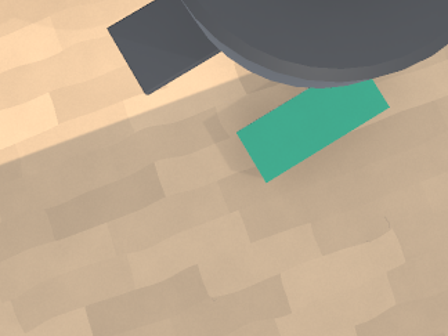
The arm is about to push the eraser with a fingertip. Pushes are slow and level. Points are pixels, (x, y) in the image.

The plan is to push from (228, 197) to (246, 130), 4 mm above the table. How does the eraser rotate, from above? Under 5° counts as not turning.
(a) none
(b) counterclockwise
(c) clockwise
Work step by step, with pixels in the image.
In the image, it goes mostly up.
The center of mass is at (311, 119).
The push's line passes left of the center of mass.
Pushing up, left of the center of mass, turns it clockwise.
Answer: c
